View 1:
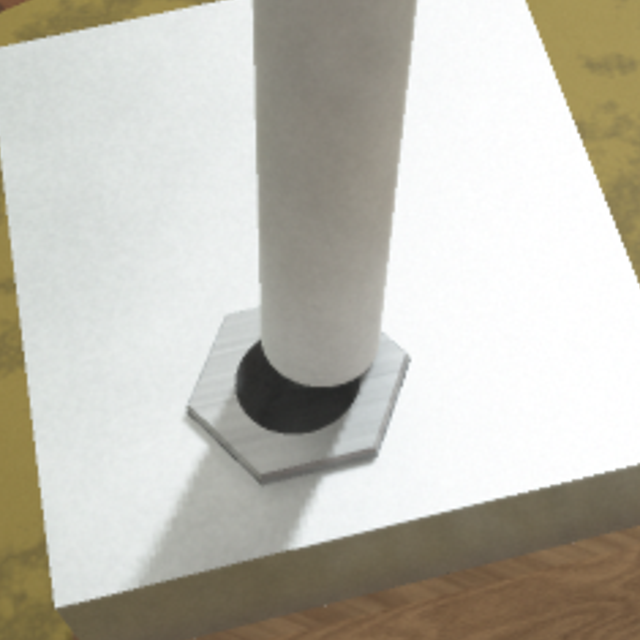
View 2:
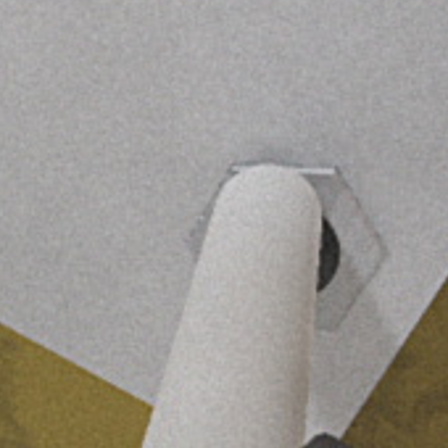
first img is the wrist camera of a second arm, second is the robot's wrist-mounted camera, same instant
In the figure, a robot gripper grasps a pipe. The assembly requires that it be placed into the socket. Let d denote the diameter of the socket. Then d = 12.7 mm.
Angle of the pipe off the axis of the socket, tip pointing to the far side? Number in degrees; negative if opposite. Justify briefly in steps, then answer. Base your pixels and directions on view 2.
If it were straight, the pipe would be seen about 27° from end-on
It's seen about 20° from end-on
Its back end leans 27 - 20 = 7° to the near side, so its tip points to the far side
Answer: 7
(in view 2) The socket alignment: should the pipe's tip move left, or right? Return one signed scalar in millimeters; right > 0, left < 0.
3.0
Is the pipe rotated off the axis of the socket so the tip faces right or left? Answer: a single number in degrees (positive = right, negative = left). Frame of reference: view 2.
-3
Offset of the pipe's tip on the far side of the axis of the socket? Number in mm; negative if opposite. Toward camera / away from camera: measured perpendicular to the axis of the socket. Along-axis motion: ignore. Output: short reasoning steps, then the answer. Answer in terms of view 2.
View 2: tip at [268, 216], socket at [284, 251]
View 1: tip at [320, 336], socket at [298, 379]
Let g be the gap along the axis, d the offset away from view 2's camera, and s the offset to the right in view 2
s ≈ -3.0 mm
In view 2 it looks -3.0 mm out along the axis: 0.47 g + 0.88 d + 0.02 s = -3.0
In view 1 it looks 3.6 mm out along the axis: 0.53 g - 0.16 d - 0.83 s = 3.6
Solving: g = 0.9 mm, d = -3.8 mm
Answer: -3.8
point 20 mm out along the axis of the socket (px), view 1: [267, 260]
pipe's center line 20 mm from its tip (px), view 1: [326, 212]
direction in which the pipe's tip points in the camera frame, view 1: [-0.10, 0.50, 0.86]
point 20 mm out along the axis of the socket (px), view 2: [255, 343]
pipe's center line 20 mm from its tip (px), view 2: [255, 285]
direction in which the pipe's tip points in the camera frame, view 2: [-0.01, -0.16, 0.99]
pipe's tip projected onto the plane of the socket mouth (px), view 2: [269, 212]
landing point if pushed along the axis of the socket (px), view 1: [321, 341]
